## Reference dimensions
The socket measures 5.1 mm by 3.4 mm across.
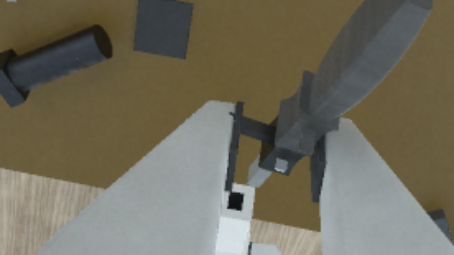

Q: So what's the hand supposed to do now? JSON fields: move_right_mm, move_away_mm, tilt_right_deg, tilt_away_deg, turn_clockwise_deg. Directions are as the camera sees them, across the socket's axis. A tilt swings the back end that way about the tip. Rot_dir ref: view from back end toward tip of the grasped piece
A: {"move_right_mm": -2.5, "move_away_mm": -0.7, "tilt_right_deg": -13, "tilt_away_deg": 9, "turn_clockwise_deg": 0}
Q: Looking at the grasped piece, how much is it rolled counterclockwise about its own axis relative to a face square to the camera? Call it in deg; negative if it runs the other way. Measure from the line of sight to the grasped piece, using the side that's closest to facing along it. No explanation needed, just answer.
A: 27.6
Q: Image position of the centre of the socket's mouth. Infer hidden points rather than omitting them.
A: (235, 201)
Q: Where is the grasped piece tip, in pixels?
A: (253, 177)
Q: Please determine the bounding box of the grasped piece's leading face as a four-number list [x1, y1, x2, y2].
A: [246, 167, 260, 188]
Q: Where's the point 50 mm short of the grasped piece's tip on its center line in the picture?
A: (360, 54)
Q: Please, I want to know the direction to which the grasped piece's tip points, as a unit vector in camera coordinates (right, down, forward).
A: [-0.39, 0.43, 0.81]
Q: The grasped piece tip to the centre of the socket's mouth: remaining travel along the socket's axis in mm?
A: 9.0 mm
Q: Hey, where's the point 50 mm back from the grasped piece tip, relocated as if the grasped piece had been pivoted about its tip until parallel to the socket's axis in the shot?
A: (303, 1)
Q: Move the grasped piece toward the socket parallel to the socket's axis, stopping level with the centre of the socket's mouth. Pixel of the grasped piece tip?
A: (246, 201)
